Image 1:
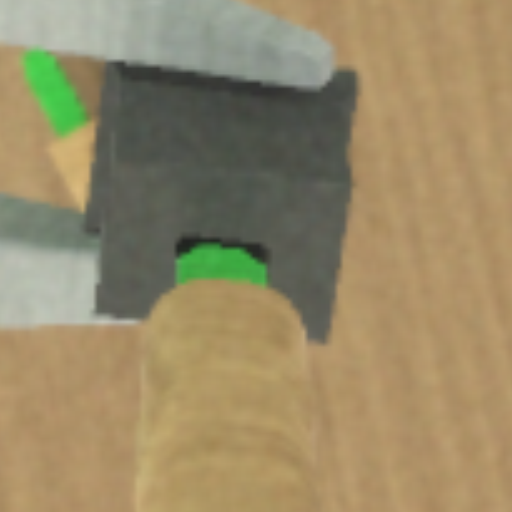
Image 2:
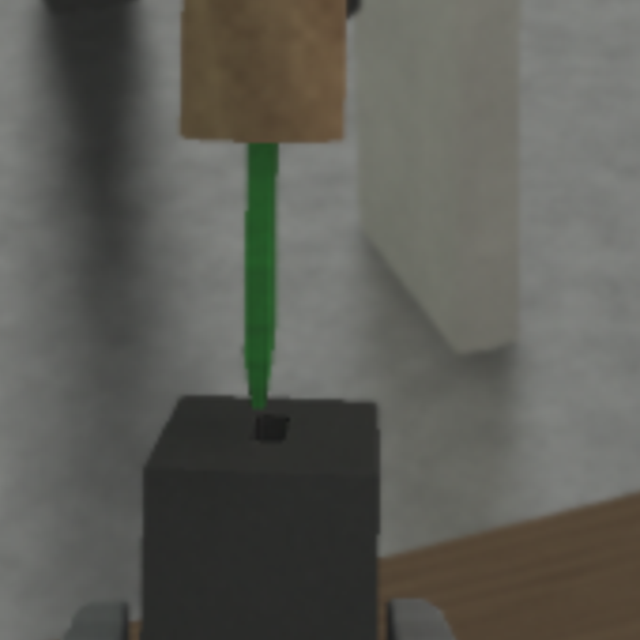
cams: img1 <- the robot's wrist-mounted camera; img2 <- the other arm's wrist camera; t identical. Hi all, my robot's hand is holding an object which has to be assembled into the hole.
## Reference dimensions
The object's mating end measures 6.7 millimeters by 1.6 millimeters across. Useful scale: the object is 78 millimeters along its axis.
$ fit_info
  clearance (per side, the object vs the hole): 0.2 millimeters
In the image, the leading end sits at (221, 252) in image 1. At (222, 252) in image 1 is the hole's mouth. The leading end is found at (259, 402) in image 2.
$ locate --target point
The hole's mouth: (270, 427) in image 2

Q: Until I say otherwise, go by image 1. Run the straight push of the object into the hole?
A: Not yet. Shift the object 0.7 mm farther from the camera. Then slide it straight in.
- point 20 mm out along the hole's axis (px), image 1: (225, 374)
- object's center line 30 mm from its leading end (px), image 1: (226, 447)
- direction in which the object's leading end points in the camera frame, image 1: [0.00, -0.22, 0.97]
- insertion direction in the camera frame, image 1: [0.00, -0.22, 0.97]
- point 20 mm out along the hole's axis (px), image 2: (274, 96)
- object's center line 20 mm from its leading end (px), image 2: (263, 71)
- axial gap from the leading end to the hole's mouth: 1.5 mm
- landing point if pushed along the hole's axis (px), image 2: (258, 428)
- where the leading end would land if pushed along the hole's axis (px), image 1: (221, 243)
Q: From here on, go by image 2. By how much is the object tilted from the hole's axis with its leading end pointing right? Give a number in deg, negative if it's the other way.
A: 0
